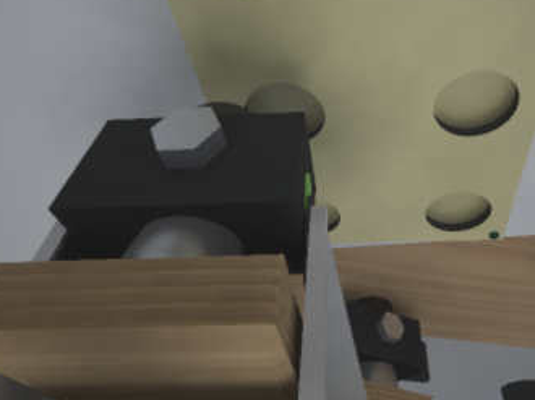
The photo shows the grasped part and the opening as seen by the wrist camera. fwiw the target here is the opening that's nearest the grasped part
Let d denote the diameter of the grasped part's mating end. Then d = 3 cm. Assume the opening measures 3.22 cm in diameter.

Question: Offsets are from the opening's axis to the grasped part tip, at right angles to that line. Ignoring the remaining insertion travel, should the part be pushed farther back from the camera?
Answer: Yes.
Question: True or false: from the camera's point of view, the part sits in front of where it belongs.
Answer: True
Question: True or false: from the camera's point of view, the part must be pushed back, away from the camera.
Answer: True
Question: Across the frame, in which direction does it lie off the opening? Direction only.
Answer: left
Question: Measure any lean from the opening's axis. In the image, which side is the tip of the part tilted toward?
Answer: Left
